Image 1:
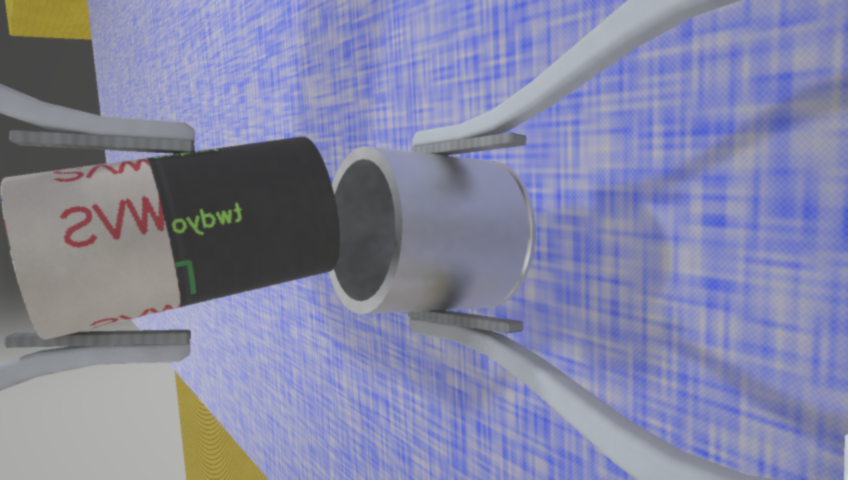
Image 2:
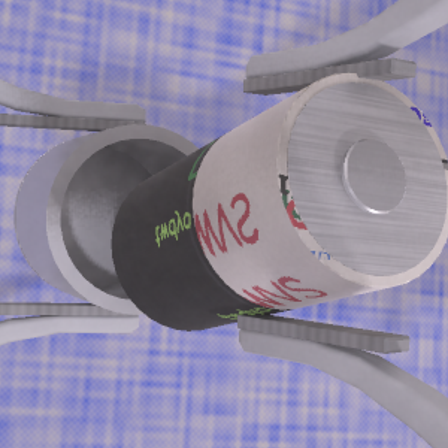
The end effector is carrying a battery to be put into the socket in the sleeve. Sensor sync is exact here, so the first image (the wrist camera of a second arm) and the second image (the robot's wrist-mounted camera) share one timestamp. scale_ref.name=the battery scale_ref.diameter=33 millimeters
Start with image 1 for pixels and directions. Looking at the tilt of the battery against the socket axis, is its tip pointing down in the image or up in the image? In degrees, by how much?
Up, 13 deg
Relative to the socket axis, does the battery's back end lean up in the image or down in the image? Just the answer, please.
Down
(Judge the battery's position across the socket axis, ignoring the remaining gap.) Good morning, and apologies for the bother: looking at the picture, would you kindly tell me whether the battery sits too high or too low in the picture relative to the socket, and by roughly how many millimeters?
Too high, by 5.6 mm
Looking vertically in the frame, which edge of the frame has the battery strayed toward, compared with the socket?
The top edge
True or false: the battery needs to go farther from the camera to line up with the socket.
False
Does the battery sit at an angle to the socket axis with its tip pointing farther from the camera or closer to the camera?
Closer
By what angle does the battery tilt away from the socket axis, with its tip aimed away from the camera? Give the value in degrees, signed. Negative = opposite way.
-7
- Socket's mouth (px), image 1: x=359, y=230
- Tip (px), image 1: x=315, y=204
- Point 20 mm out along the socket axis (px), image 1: x=278, y=227
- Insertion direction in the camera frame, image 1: [0.84, 0.02, 0.55]
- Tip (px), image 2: x=185, y=250
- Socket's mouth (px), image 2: x=140, y=219
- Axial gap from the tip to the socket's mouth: 8.1 mm
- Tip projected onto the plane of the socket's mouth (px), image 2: x=172, y=248
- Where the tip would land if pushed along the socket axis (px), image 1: x=346, y=206
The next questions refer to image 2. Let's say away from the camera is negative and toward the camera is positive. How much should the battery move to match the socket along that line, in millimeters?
+7.7 mm
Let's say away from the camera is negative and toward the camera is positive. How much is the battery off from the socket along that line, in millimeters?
-7.7 mm
